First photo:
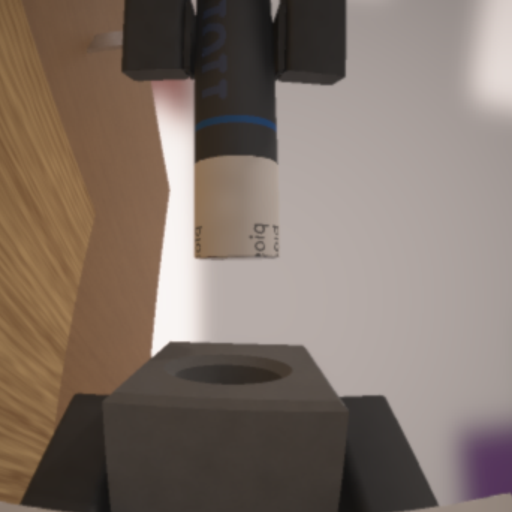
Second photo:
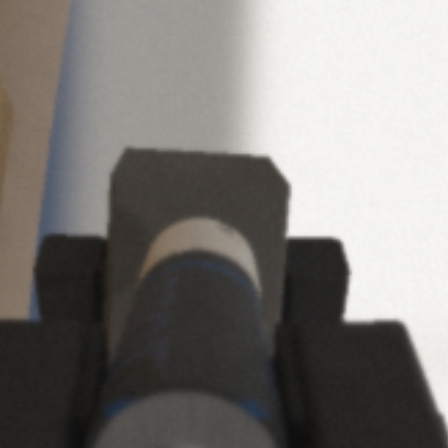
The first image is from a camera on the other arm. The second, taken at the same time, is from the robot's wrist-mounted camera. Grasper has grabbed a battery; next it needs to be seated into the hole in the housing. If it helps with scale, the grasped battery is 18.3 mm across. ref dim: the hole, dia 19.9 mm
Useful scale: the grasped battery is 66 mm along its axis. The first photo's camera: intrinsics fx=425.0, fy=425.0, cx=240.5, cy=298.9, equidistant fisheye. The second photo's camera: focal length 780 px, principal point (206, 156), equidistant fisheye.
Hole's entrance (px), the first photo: (228, 367)
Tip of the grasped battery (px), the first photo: (237, 258)
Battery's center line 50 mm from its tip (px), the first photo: (234, 47)
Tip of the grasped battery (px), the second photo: (200, 271)
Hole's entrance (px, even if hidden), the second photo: (190, 315)
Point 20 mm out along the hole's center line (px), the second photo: (191, 354)
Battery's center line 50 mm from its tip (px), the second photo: (190, 402)
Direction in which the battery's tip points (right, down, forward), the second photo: [0.01, -0.13, 0.99]
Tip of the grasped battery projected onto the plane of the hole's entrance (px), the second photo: (198, 241)
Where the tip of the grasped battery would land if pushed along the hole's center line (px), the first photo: (234, 351)
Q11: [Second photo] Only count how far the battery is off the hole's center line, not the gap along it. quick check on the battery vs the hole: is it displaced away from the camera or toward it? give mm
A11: toward the camera, 14.8 mm
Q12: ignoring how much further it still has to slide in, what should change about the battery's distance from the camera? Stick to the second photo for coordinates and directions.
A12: make it farther
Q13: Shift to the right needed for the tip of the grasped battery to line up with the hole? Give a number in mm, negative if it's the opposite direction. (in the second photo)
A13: -2.1
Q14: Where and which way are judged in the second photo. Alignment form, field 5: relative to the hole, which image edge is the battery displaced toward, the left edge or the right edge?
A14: Right edge
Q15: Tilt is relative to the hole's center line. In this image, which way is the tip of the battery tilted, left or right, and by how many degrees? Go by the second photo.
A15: Right, 2 degrees
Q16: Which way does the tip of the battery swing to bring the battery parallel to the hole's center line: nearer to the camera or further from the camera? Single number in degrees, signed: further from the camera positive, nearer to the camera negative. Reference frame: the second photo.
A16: -1
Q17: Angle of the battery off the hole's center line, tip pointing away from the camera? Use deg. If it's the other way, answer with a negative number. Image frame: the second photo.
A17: 1
